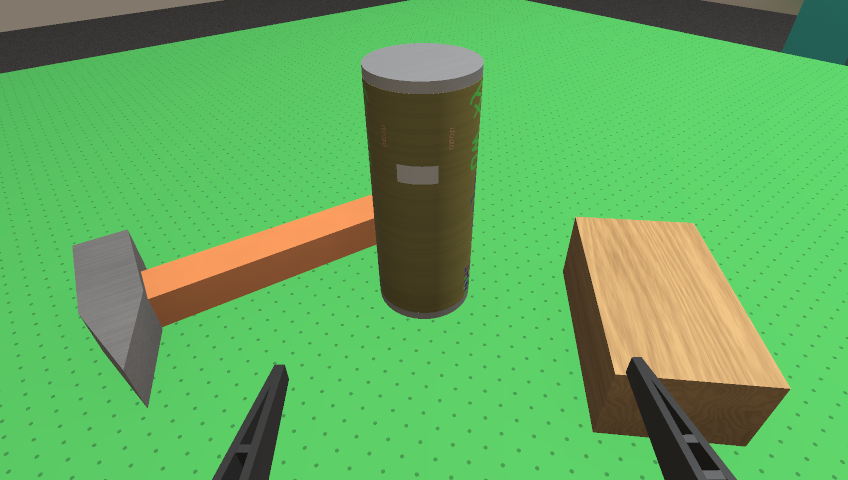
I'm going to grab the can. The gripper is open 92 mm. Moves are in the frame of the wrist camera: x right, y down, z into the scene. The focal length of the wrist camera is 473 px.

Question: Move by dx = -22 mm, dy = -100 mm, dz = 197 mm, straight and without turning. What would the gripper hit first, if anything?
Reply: The can

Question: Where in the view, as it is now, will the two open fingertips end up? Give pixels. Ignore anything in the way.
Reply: [338, 145] and [472, 143]

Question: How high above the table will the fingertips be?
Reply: 51 mm

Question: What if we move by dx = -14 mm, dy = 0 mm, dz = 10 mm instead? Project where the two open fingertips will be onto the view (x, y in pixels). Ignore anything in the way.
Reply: [247, 362] and [564, 356]

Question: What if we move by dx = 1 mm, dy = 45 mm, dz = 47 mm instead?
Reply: [326, 458] and [576, 452]

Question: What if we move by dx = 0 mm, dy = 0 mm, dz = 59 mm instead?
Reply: [330, 329] and [563, 325]

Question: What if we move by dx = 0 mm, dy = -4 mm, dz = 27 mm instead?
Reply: [310, 337] and [593, 332]
